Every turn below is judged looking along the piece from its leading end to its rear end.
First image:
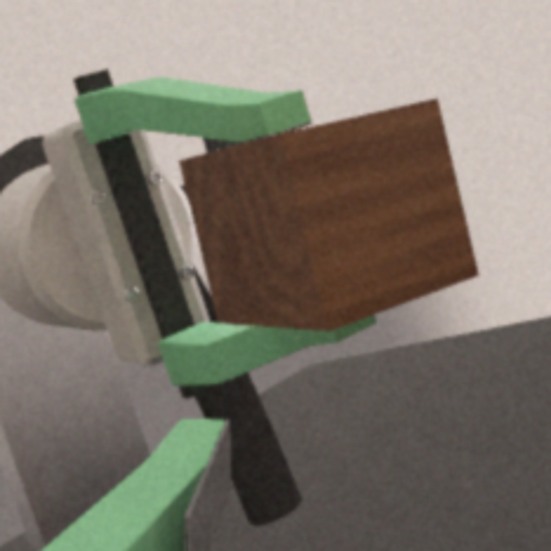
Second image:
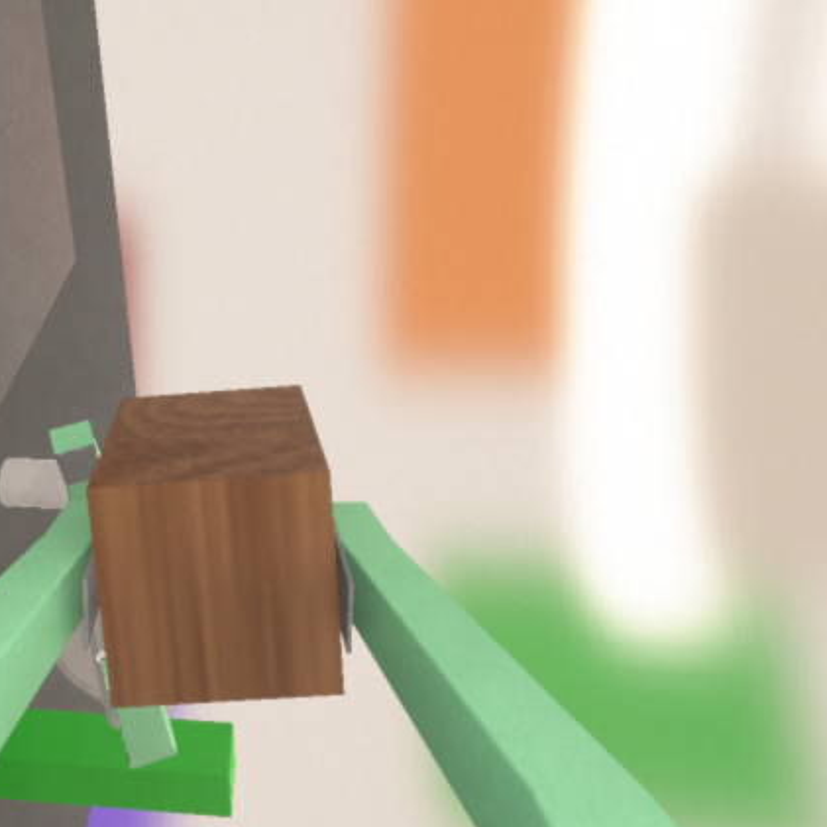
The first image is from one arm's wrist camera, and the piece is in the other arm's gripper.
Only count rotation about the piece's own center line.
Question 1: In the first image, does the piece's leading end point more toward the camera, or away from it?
Toward
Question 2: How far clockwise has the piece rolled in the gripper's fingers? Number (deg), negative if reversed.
5
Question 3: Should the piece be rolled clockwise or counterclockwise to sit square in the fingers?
Counterclockwise
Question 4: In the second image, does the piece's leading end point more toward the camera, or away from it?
Away
